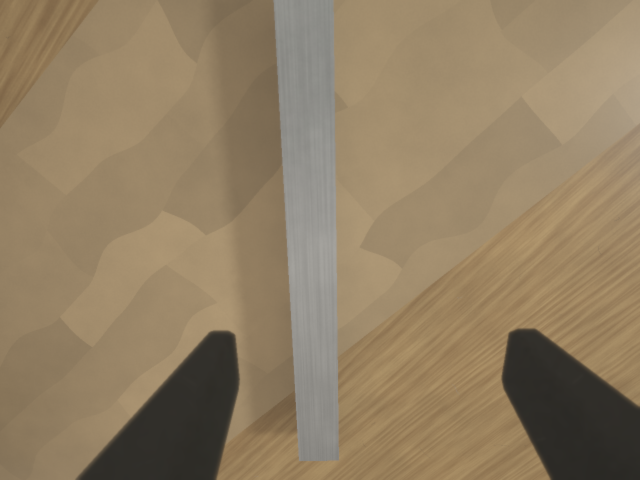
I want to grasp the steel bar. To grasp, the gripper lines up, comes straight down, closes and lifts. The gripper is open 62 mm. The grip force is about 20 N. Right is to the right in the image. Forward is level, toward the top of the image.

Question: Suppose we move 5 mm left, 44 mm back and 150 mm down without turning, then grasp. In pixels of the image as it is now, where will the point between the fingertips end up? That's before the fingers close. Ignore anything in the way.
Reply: (335, 262)

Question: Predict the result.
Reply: It's held firmly, and lifts cleanly.
